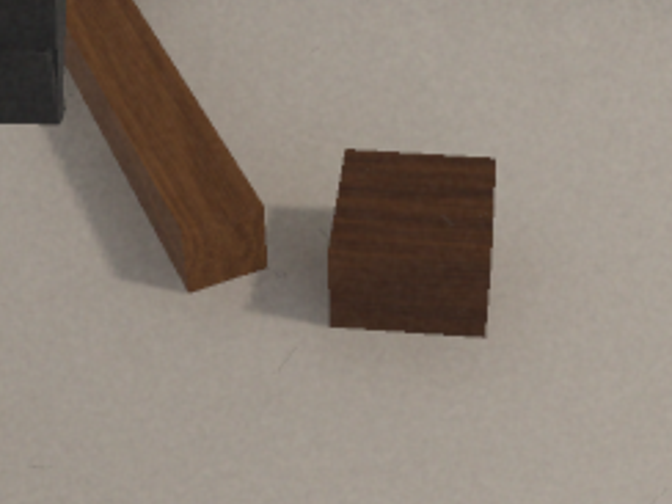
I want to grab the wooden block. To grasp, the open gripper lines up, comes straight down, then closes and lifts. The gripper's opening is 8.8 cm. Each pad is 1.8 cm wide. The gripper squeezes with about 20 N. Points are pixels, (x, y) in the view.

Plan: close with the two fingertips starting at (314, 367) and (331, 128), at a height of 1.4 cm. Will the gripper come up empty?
No.
